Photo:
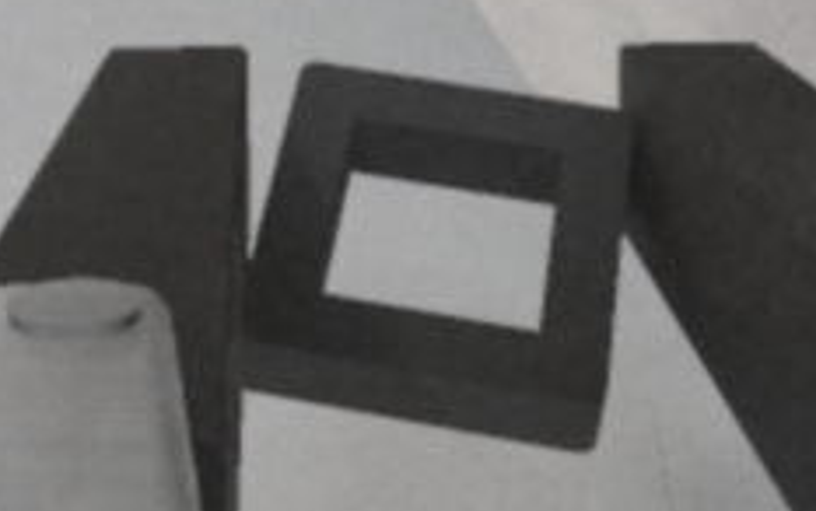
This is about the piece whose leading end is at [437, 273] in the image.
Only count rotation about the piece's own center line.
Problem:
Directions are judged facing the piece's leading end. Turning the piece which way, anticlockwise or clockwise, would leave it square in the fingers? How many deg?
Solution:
12° clockwise
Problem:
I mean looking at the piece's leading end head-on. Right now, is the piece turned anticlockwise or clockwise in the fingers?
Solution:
anticlockwise
